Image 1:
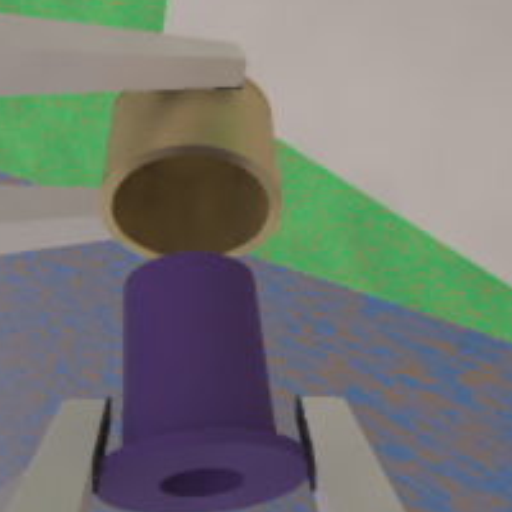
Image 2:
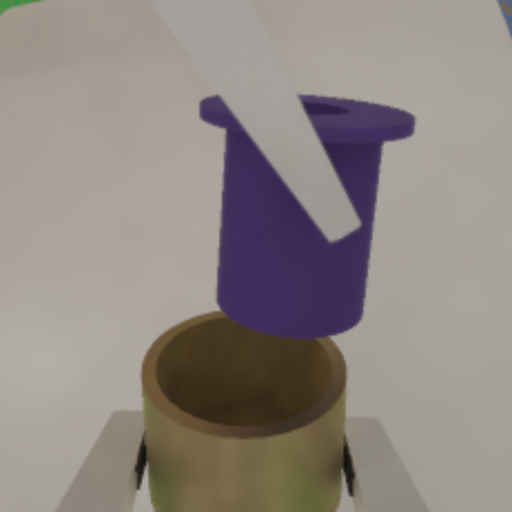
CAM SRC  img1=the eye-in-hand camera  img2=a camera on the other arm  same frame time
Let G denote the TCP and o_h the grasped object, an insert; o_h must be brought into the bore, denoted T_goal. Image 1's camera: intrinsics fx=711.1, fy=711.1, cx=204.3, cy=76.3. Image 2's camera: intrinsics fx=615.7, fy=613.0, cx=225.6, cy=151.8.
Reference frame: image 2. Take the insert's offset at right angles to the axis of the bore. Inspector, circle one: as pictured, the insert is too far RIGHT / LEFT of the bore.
Right
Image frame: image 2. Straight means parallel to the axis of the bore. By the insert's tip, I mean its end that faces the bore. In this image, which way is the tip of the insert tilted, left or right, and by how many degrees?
Left, 4 degrees
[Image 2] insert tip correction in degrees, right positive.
4
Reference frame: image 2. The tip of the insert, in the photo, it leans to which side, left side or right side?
left
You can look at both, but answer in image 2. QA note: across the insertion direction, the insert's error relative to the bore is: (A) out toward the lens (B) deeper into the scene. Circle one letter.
B
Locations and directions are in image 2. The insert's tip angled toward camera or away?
toward
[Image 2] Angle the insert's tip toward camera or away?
away
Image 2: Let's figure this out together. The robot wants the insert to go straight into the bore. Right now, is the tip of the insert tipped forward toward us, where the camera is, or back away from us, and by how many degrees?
Forward toward us, 5 degrees.
